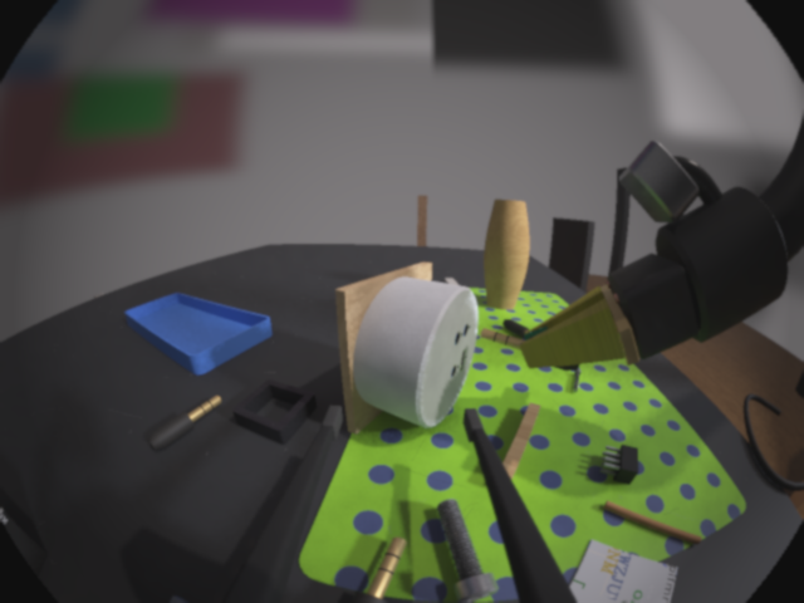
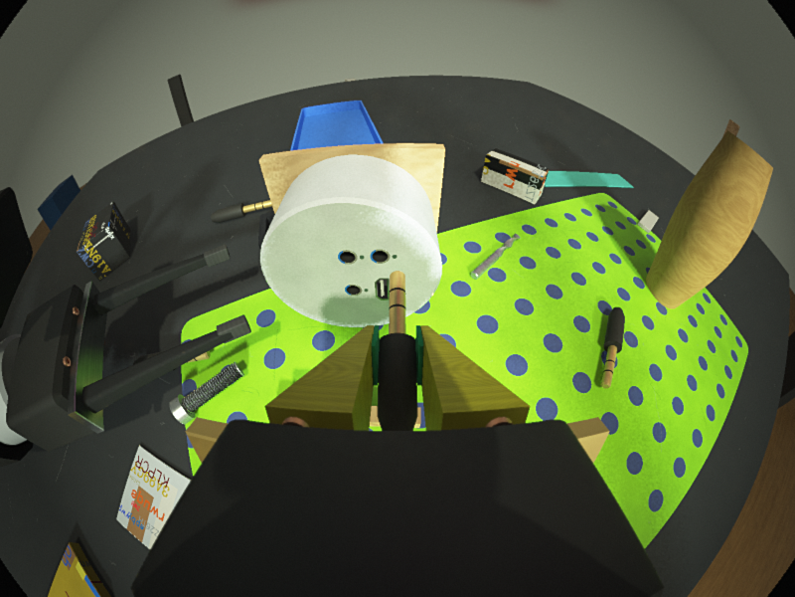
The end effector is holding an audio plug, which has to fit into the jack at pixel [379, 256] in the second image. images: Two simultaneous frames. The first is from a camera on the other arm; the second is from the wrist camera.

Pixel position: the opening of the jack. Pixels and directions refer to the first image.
(466, 329)

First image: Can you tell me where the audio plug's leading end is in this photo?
(481, 332)

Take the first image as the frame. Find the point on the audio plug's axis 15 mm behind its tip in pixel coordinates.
(504, 339)

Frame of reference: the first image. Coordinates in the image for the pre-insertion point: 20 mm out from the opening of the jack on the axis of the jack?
(497, 337)

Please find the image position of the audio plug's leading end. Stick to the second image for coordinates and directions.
(397, 274)

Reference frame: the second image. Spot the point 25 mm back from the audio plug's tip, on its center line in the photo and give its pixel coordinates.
(397, 328)

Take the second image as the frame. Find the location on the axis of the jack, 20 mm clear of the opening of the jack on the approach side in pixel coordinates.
(378, 293)

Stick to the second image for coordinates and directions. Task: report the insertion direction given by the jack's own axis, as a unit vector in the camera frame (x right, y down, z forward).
[-0.02, -0.78, 0.62]

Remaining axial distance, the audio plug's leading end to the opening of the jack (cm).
0.8 cm

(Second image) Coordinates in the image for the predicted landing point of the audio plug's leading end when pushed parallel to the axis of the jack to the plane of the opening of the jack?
(397, 260)

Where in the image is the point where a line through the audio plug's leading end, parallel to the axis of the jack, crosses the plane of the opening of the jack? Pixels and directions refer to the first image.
(469, 329)

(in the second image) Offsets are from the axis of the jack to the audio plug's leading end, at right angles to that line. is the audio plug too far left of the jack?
no

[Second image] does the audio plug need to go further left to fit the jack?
yes

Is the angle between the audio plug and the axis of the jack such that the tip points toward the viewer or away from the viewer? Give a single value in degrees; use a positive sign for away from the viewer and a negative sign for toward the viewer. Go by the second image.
-5.0

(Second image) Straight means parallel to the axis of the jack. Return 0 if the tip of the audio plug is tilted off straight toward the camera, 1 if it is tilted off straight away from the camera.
0

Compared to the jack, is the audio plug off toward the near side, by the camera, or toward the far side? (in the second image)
Toward the far side, 2 mm.

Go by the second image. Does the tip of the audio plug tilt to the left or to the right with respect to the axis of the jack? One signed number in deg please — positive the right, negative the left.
0.8
